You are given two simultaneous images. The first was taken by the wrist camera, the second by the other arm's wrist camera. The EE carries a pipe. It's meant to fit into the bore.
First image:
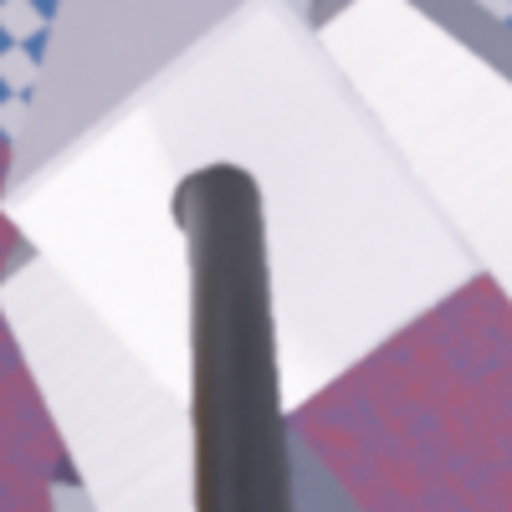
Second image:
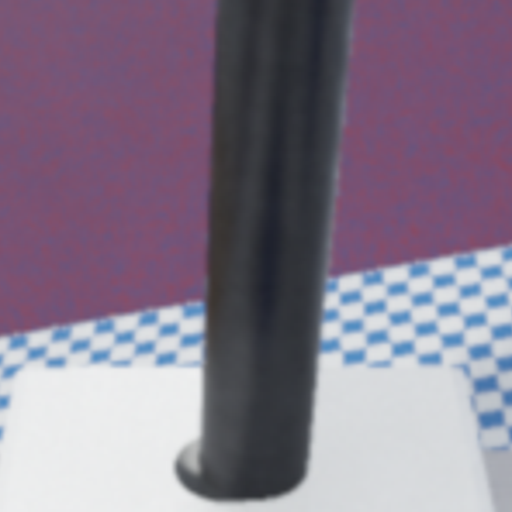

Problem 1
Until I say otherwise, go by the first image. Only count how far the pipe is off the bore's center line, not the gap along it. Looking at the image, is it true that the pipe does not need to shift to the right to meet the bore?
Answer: Yes
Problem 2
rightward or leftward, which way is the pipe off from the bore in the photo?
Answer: rightward
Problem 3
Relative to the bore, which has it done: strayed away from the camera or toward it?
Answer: toward
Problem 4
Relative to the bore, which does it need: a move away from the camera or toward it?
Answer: away
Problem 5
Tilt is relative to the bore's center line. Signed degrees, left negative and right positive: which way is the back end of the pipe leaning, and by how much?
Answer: +4°
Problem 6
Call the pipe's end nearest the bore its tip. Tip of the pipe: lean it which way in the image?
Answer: Right
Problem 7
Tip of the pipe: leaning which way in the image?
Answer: Left
